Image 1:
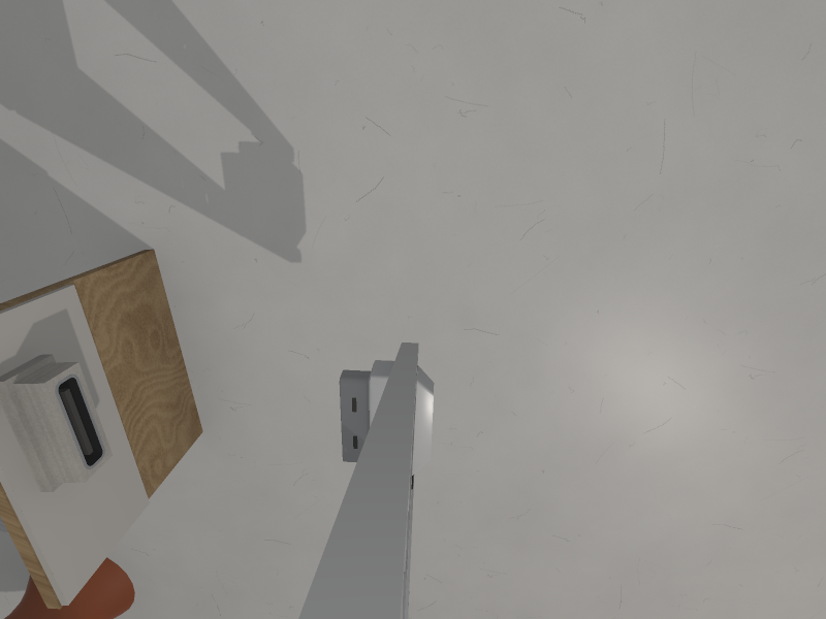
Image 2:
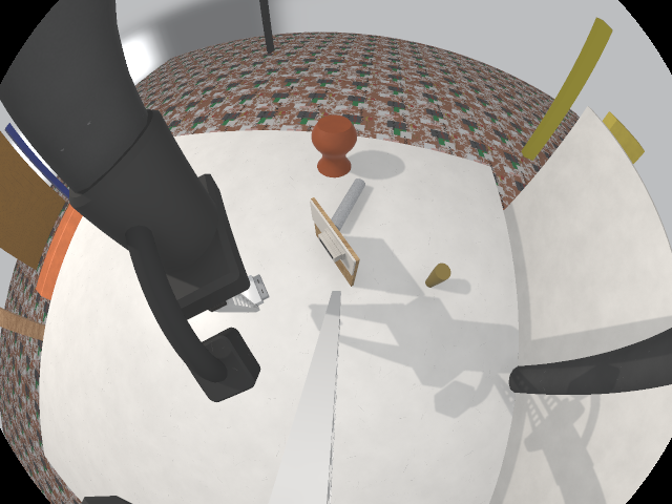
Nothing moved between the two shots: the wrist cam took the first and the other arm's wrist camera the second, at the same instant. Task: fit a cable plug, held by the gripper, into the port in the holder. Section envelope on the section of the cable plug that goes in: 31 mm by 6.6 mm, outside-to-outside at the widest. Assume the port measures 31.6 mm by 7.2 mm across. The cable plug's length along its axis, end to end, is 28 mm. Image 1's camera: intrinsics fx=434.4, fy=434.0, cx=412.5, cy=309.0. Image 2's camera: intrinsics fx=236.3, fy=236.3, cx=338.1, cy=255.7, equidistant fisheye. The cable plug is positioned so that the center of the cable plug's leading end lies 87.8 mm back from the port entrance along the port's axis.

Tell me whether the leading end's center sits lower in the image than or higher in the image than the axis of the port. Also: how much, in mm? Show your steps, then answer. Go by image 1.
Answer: Leading end at (343, 416), port at (81, 422)
Gap along the axis ≈ 87.8 mm
Pushed straight in, it lands at (76, 419)
Its miss has a component of 3.5 px toward the top of the picture
Scale that way ≈ 3.2 px/mm
Offset = 3.5 / 3.2 = 1.1 mm
Final answer: Higher, 1.1 mm
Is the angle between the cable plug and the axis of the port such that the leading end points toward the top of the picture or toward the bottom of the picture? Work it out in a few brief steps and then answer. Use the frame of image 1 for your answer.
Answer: Leading end at (343, 416)
20 mm back along its center line: (407, 420)
If it were straight, that would be at (407, 416)
The difference has a component of 3.9 px toward the bottom of the picture
At about 3.33 px/mm, that's 3.9 / 3.33 = 1.2 mm
Its back end leans asin(1.2 / 20) = 3° that way, so its leading end points toward the top of the picture
Final answer: Up
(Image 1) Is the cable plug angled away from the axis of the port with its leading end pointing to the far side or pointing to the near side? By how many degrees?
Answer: Near side, 2°
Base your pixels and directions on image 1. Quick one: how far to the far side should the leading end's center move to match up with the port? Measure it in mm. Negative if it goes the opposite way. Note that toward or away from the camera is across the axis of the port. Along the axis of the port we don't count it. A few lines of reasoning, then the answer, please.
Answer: Image 1: leading end at (343, 416), port at (81, 422)
Image 2: leading end at (264, 285), port at (326, 248)
Let g be the gap along the axis, d the offset away from image 1's camera, and s the offset downward in image 1
s ≈ -1.1 mm
In image 1 it looks 65.2 mm out along the axis: 0.76 g + 0.65 d = 65.2
In image 2 it looks 85.6 mm out along the axis: 0.98 g + 0.2 d - 0.04 s = 85.6
Solving: g = 87.8 mm, d = -2.3 mm
Final answer: 2.3
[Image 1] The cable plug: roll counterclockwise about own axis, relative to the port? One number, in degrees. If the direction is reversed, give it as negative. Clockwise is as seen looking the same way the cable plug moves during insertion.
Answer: 0
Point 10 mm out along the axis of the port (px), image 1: (110, 422)
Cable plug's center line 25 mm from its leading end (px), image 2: (246, 294)
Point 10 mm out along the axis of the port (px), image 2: (319, 252)
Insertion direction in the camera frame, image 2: [0.84, -0.49, 0.23]
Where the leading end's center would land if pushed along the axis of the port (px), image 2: (327, 249)
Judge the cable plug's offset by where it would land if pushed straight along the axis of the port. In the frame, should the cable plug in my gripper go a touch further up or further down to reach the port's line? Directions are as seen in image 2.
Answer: up
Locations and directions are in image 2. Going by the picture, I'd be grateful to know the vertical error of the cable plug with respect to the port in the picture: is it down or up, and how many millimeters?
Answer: Down, 1.6 mm
